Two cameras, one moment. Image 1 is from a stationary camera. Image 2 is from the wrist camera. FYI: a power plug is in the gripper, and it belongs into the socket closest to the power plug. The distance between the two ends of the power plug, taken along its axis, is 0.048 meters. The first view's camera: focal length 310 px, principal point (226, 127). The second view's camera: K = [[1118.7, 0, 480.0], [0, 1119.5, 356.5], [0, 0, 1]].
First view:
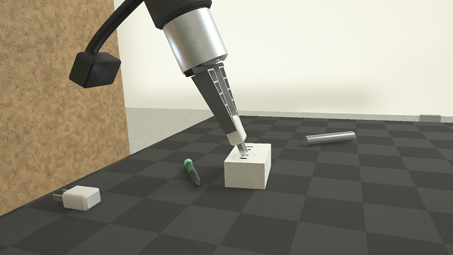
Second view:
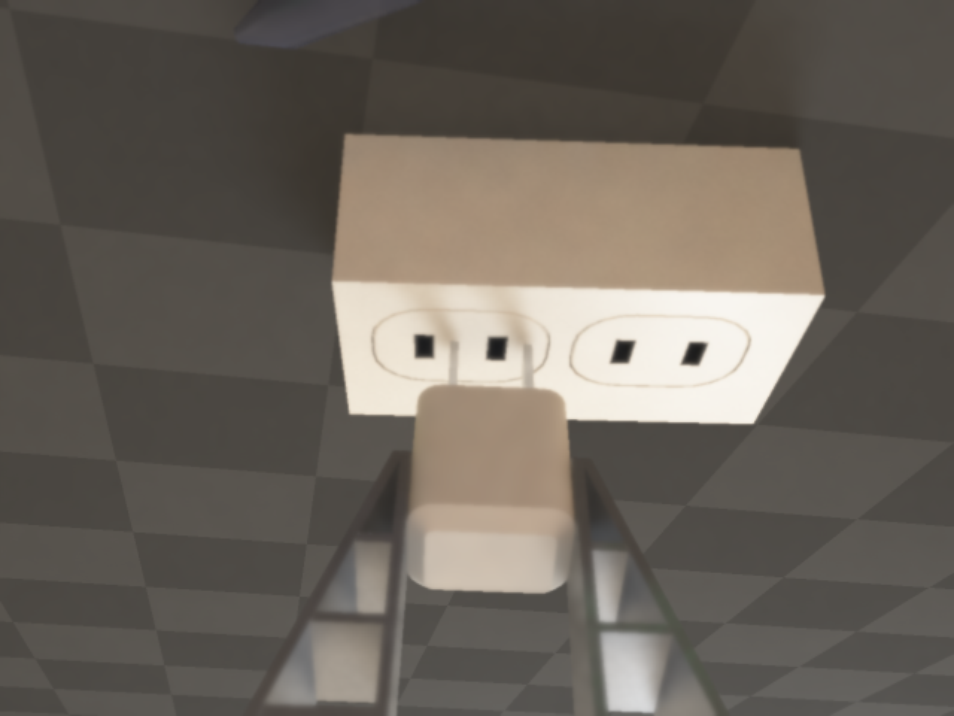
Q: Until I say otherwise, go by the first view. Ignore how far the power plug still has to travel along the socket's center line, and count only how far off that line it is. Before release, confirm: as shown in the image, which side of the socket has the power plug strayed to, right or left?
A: Right
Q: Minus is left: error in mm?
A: 1.1 mm
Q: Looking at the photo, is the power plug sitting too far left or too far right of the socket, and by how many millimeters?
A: Too far right, 1.1 mm
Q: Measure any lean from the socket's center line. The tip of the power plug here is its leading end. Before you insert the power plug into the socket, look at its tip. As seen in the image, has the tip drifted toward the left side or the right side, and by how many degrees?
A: The right side, 22 degrees
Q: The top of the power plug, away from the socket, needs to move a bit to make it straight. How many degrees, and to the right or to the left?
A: 22° to the right
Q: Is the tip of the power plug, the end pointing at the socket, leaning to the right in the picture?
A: Yes
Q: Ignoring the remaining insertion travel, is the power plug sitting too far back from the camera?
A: Yes.
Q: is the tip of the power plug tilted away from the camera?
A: no
